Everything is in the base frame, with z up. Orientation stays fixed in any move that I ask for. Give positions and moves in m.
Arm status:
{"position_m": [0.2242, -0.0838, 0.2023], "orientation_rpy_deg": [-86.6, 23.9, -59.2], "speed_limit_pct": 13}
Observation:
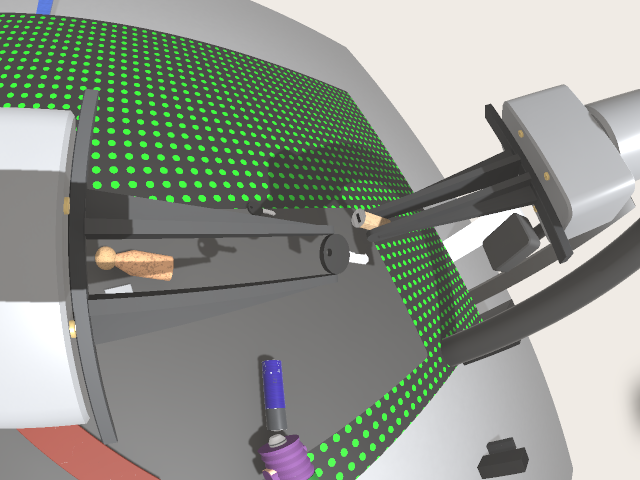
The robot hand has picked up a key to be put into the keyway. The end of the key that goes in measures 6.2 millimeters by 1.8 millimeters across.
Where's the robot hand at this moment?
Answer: [0.2242, -0.0838, 0.2023]

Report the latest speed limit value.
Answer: 13%

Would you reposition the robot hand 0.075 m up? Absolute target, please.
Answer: [0.2242, -0.0838, 0.2773]
